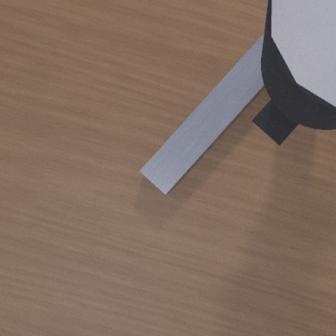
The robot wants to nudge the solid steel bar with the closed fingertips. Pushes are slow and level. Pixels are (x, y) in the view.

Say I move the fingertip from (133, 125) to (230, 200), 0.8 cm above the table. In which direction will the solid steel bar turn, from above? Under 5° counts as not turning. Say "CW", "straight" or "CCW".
CCW
